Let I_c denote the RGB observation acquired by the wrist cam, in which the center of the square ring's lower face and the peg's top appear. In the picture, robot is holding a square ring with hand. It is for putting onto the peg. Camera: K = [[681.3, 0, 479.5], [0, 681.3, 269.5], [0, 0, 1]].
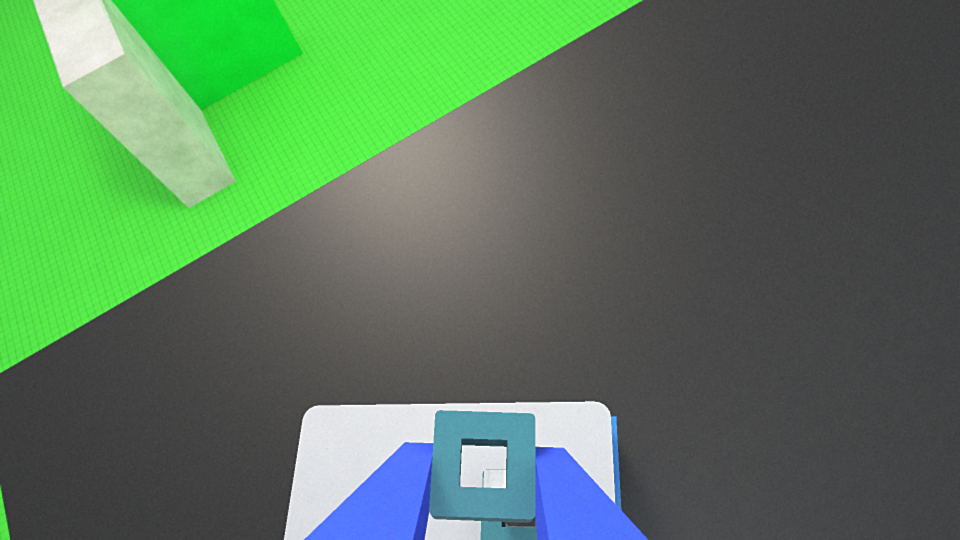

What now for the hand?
Tilt the square ring's upper end 10 degrees to the left, pivoting on its bottom. Move the square ring 1 mm to the right and 1 mm toward the bottom of the picture. Then push it straight on.
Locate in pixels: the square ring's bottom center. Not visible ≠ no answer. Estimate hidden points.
(483, 468)
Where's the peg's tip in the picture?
(499, 486)
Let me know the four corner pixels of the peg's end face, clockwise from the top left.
(484, 469), (515, 470), (515, 503), (482, 503)
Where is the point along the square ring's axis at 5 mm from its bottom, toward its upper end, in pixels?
(483, 464)
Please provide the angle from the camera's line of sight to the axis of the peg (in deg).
13
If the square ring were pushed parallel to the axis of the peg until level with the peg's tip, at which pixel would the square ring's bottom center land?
(494, 481)
